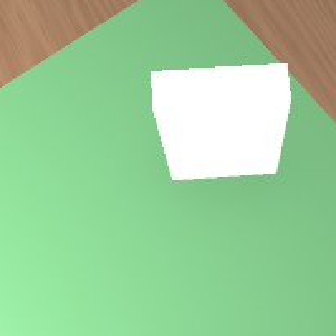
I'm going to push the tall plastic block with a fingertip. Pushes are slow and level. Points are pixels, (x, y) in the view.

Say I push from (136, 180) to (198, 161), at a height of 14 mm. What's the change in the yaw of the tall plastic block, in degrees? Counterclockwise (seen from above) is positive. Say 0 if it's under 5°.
0
